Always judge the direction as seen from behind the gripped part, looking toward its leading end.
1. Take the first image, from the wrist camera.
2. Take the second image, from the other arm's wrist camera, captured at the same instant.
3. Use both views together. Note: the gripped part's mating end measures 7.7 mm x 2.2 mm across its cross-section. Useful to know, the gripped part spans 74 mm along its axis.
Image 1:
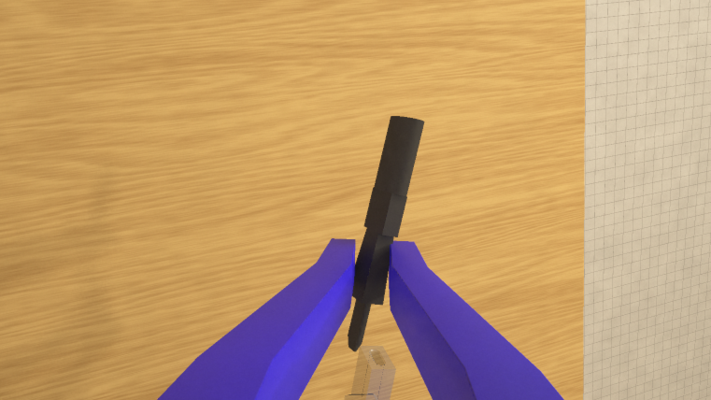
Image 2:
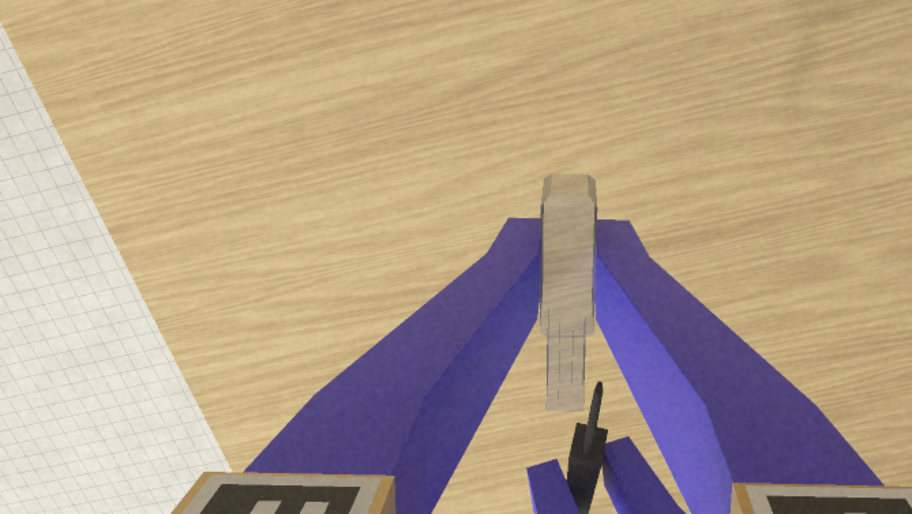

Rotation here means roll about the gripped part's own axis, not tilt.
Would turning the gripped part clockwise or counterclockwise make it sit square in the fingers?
clockwise
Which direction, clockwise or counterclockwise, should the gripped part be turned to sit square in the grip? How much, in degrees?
clockwise, 28°
